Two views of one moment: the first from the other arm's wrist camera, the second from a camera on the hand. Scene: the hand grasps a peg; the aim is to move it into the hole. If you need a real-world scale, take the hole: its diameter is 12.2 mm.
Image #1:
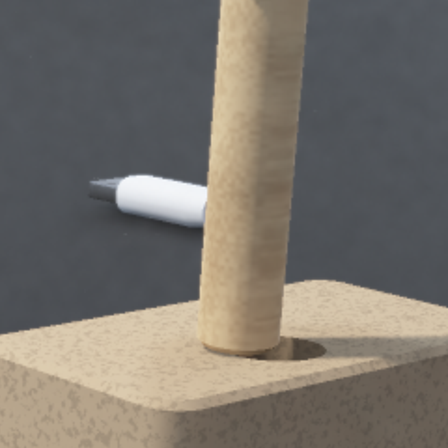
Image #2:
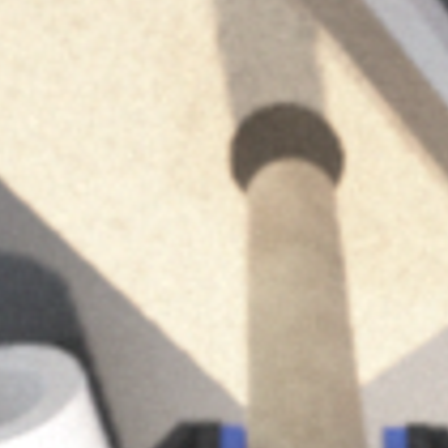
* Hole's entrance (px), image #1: (274, 348)
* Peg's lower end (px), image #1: (237, 345)
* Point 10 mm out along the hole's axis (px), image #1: (277, 264)
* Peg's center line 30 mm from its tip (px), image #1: (257, 89)
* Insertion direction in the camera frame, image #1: [-0.02, 0.97, 0.22]
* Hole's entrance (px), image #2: (286, 160)
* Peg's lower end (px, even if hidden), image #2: (291, 201)
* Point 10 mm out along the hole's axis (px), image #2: (284, 205)
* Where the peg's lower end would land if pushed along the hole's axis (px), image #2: (291, 199)
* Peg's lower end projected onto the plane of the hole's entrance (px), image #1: (237, 348)
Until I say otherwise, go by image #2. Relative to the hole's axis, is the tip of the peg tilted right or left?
Left
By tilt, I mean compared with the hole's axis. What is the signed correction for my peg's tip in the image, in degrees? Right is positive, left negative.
3°
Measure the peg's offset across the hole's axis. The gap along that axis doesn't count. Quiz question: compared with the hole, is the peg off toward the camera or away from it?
Away from it
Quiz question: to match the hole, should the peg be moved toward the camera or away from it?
Toward it
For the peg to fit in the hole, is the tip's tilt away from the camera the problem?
Yes
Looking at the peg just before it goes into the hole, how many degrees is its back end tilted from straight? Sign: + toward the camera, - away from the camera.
+2°
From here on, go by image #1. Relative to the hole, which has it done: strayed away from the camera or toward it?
toward
